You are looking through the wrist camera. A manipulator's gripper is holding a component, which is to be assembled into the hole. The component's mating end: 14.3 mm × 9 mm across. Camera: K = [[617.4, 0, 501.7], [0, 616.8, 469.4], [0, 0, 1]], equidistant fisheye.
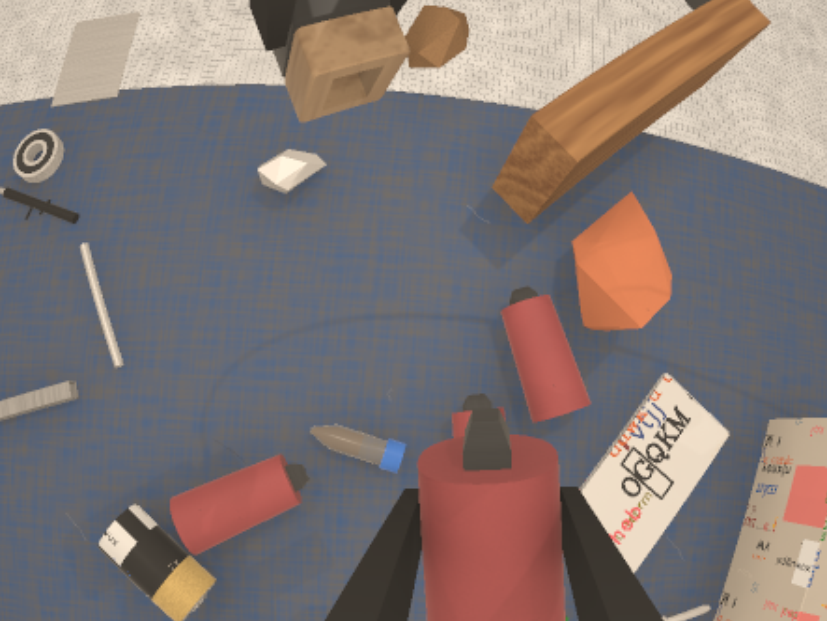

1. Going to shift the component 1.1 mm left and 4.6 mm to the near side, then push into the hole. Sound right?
No. Tilt the component's tail end 17.6° right and 4.3° to the near side, pivoting on its tip. Turn it 24.2° clockwise, as seen from its tail end. Then make that move, and guide it straight in.

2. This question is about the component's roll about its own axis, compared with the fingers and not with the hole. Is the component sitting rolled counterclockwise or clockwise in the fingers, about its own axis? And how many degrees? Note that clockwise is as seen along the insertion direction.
Clockwise, 0.1°

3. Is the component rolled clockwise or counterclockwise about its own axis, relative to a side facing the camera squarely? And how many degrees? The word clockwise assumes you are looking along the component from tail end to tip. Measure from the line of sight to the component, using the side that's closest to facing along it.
Counterclockwise, 1.0°

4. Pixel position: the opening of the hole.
(351, 88)

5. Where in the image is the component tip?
(485, 414)

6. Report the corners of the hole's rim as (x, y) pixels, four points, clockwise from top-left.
(333, 79), (384, 65), (367, 97), (321, 110)

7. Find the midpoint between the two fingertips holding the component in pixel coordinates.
(491, 508)

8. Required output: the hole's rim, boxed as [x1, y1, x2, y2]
[321, 65, 384, 110]

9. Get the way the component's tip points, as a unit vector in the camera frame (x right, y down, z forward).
[-0.04, -0.93, -0.37]

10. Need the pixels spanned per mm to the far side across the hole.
1.7

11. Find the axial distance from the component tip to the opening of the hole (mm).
66.7 mm

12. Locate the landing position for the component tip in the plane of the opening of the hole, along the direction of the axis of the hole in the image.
(359, 93)

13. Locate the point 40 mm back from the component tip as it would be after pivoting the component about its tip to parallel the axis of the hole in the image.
(551, 584)
